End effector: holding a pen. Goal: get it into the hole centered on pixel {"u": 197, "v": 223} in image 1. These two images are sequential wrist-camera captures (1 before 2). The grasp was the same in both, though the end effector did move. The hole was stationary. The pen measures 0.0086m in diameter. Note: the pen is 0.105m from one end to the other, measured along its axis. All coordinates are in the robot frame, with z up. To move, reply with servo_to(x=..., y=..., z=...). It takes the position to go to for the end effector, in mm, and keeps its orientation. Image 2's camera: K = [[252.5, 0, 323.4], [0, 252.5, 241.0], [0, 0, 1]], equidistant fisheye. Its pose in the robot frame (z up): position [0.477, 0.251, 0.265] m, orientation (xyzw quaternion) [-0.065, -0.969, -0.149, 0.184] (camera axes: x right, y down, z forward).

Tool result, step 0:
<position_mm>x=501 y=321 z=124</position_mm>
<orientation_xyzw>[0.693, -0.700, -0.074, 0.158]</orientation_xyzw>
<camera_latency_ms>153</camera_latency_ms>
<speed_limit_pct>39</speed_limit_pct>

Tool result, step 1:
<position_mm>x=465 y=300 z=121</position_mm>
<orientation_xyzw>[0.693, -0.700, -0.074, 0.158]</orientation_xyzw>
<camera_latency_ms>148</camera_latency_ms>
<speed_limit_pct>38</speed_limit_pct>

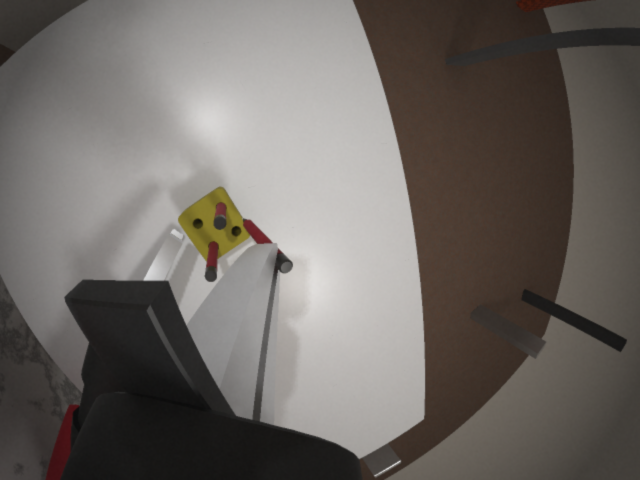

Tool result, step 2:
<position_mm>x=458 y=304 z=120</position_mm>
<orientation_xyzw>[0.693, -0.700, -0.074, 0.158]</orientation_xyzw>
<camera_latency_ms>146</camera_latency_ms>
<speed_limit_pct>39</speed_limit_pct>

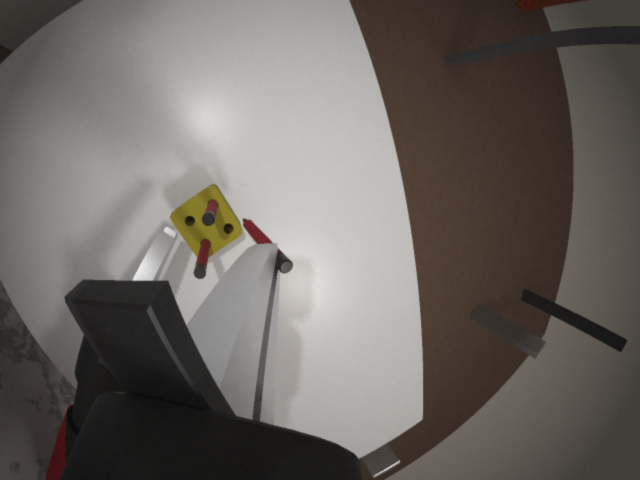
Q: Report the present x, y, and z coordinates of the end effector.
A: x=458 y=304 z=120
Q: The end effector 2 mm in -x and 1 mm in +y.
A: servo_to(x=456, y=305, z=120)
